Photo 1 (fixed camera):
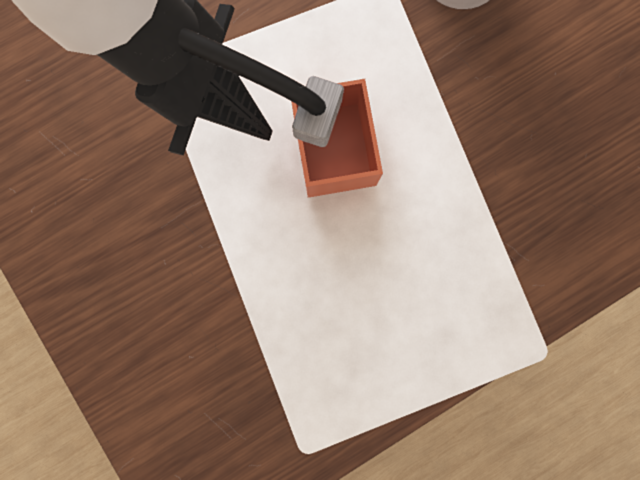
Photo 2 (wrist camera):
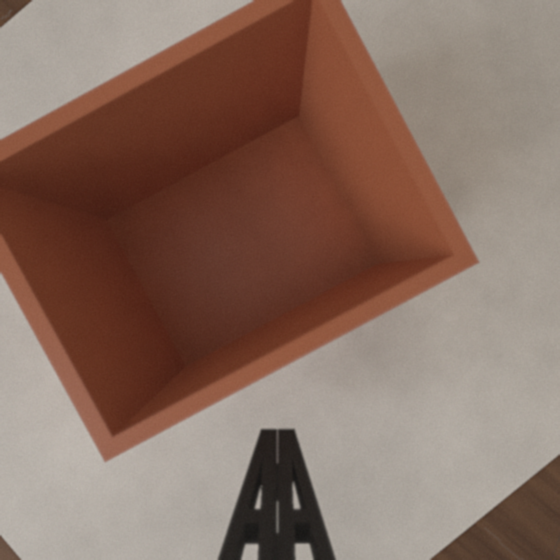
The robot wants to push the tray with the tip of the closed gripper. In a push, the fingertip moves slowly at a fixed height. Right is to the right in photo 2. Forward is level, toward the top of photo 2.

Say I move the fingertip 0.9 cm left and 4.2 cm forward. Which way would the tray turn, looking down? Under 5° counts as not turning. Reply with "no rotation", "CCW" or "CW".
no rotation

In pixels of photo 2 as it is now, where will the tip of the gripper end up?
(248, 304)

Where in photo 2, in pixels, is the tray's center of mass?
(234, 235)

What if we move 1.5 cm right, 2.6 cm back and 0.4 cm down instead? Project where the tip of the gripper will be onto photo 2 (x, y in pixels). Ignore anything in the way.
(322, 508)

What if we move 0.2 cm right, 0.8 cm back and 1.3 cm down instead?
(282, 442)
